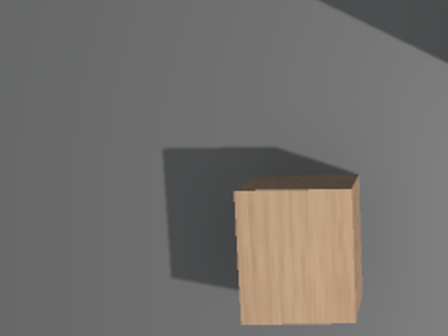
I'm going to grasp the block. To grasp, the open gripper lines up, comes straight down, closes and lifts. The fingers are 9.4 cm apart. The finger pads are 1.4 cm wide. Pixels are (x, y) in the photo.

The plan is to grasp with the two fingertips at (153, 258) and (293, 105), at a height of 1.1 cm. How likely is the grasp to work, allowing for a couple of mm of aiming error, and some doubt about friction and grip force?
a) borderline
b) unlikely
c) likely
b
